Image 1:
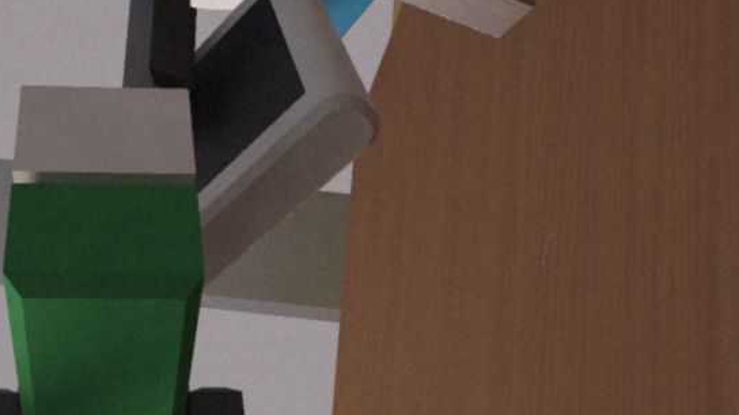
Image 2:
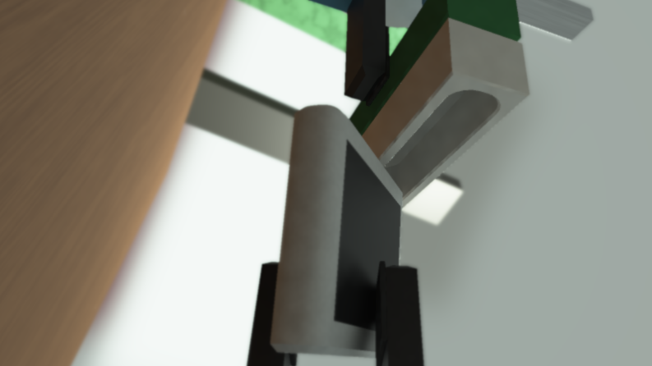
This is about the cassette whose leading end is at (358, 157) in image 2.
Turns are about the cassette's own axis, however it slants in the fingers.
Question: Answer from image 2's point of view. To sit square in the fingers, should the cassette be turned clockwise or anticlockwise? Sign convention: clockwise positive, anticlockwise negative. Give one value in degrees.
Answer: 20

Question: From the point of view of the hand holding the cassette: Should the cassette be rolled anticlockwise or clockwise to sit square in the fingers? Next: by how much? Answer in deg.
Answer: clockwise, 20 degrees
